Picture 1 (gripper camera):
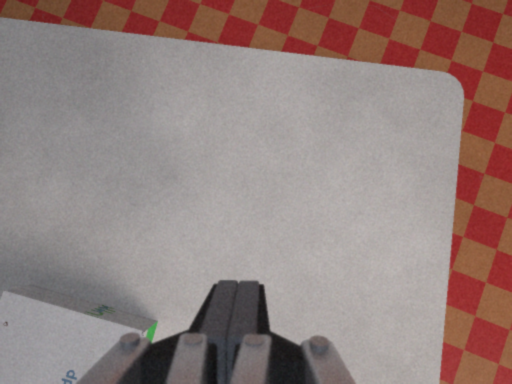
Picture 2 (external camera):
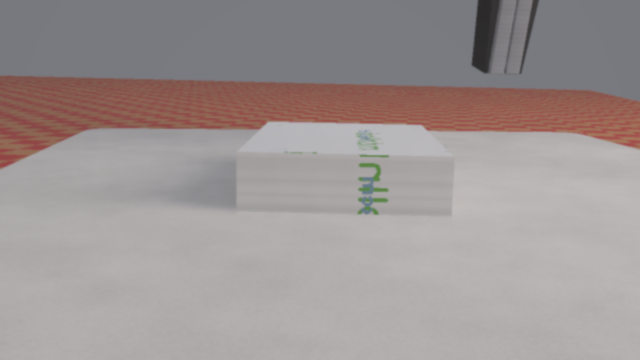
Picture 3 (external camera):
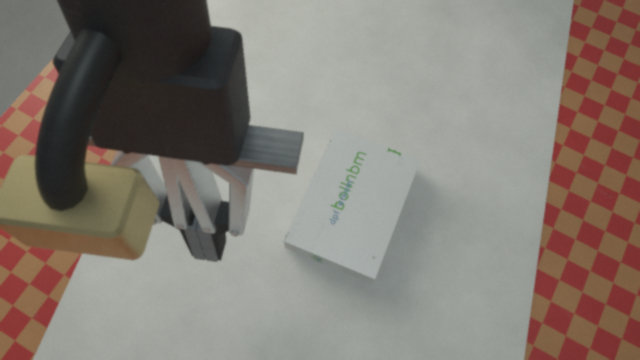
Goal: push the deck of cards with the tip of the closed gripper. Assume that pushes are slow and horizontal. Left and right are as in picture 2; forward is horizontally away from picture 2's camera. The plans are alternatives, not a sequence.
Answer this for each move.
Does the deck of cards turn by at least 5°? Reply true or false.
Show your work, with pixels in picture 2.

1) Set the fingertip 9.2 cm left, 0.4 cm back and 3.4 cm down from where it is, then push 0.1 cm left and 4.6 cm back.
Center of mass: (344, 161)
Path: (292, 142) to (283, 157)
Looking along the push, its line passes 2.3 cm right of the center of mass.
Pushing on the right turns it counterclockwise.
Answer: true

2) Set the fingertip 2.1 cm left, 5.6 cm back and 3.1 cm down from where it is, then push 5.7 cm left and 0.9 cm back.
Center of mass: (344, 161)
Path: (471, 155) to (322, 156)
Looking along the push, its line passes 0.5 cm right of the center of mass.
Pushing on the right turns it counterclockwise.
Answer: true

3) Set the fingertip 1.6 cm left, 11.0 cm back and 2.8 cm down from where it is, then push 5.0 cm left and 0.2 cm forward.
Center of mass: (344, 161)
Path: (528, 171) to (363, 168)
Looking along the push, its line passes 3.8 cm left of the center of mass.
Pushing on the left turns it clockwise.
Answer: true
